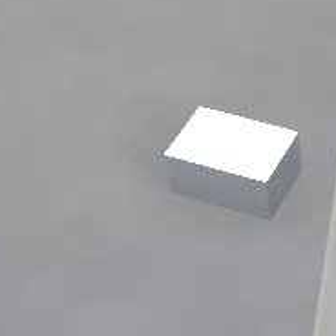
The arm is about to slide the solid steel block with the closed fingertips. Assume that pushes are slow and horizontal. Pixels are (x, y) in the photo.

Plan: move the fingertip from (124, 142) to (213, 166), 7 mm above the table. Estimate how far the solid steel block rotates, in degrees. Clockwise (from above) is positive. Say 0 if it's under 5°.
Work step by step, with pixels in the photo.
In the photo, it goes mostly right.
The center of mass is at (234, 162). Projected to the push's height, it's at (236, 172).
The push's line passes through the center of mass.
Pushing right, through the center of mass, slides it with almost no turn.
Answer: 0
